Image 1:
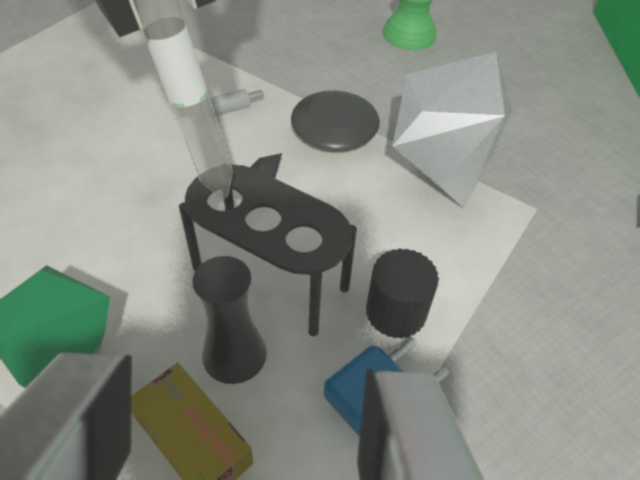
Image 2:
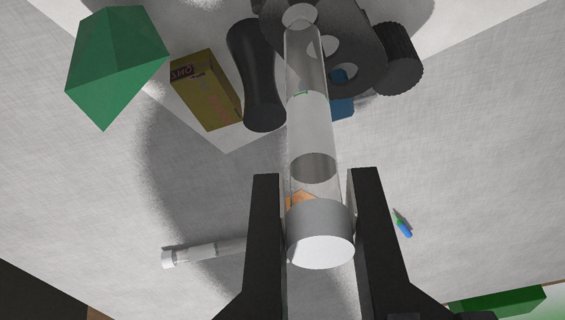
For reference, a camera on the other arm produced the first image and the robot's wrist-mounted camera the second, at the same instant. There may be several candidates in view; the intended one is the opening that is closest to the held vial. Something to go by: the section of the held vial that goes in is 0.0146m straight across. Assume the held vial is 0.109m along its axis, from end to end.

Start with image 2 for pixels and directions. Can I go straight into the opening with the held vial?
No. Swing the held vial's tail end 6° right and 7° away from the camera, pivoting on its tip. Then slide it straight in.

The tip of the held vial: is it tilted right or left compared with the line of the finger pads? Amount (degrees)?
0°
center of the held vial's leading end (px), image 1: [223, 196]
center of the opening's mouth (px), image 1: [224, 197]
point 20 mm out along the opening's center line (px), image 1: [220, 164]
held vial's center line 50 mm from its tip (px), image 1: [191, 103]
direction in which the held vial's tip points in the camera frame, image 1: [0.12, 0.65, 0.75]
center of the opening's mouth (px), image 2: [300, 19]
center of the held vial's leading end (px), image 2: [300, 18]
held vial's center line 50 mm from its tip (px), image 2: [307, 98]
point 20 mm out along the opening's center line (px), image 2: [309, 51]
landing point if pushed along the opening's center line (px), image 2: [300, 18]
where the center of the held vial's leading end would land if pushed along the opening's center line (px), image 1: [223, 196]

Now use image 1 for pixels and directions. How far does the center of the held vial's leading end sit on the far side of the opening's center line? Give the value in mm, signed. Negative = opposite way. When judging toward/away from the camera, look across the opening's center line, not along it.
0

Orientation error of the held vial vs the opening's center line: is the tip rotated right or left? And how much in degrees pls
right, 8°

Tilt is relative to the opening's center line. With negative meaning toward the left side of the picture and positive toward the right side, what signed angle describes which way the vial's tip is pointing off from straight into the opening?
+8°
